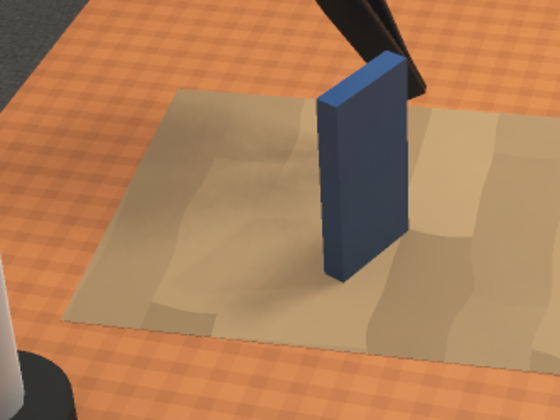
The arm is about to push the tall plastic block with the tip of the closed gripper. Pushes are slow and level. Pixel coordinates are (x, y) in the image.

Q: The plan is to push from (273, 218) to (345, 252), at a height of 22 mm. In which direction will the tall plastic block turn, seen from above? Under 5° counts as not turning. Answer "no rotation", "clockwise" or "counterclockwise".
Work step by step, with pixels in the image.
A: In the image, it goes mostly right.
The center of mass is at (364, 168). Projected to the push's height, it's at (366, 222).
The push's line passes below the center of mass.
Pushing right, below the center of mass, turns it counterclockwise.
Answer: counterclockwise
